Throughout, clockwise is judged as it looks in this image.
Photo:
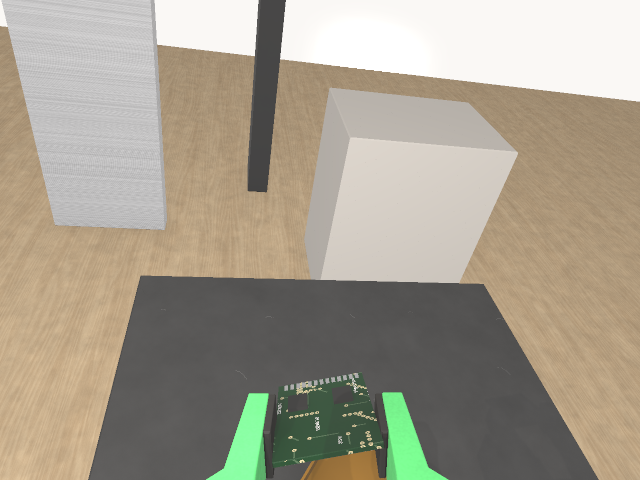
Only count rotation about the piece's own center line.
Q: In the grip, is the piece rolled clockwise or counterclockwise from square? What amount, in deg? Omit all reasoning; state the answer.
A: 9° counterclockwise
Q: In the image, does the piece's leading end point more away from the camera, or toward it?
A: away
